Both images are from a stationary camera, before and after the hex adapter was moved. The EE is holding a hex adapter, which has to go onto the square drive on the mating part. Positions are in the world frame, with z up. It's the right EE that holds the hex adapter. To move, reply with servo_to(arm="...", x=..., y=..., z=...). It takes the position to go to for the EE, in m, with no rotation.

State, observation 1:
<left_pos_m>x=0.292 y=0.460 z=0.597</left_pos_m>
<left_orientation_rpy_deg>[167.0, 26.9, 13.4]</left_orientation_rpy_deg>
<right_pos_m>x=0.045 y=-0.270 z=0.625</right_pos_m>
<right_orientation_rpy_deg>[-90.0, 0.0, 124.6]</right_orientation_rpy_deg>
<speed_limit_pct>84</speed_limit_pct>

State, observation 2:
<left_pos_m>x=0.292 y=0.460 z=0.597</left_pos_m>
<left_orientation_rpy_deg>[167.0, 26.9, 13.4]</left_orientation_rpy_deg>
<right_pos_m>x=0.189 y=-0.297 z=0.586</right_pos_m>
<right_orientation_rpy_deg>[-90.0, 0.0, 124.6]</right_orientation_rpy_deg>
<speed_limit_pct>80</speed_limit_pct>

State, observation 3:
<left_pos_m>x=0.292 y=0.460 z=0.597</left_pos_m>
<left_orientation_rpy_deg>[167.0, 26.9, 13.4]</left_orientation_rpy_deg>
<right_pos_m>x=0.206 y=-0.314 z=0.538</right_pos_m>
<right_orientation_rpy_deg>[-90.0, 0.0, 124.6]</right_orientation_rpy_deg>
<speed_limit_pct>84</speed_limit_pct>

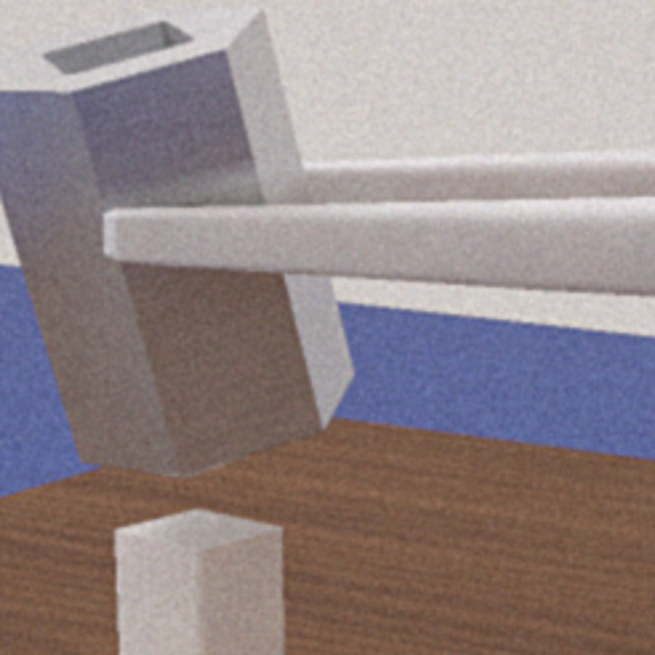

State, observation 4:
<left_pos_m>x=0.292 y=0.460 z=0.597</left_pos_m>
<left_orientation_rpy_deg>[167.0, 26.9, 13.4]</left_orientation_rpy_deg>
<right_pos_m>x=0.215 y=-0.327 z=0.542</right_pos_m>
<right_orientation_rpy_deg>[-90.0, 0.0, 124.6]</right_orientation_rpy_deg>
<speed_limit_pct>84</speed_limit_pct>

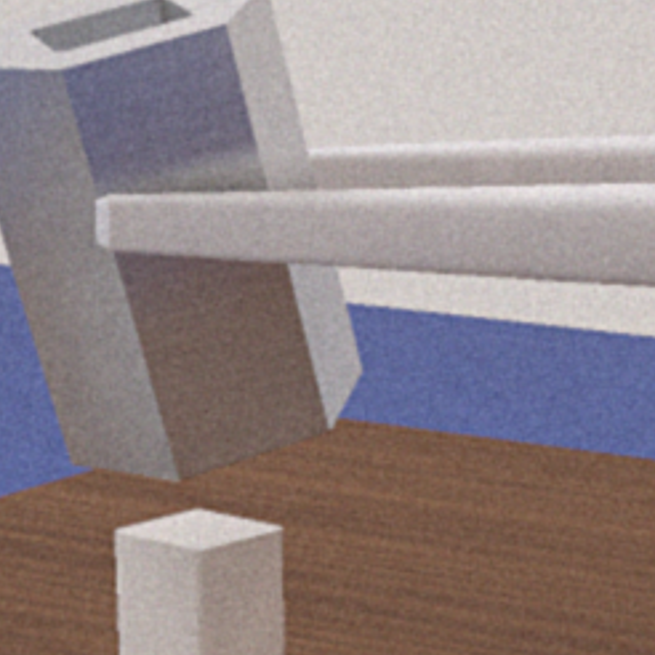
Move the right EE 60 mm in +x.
servo_to(arm="right", x=0.275, y=-0.327, z=0.542)

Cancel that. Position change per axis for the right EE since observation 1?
x=0.170 y=-0.057 z=-0.083

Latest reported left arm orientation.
[167.0, 26.9, 13.4]

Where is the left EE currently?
x=0.292 y=0.460 z=0.597
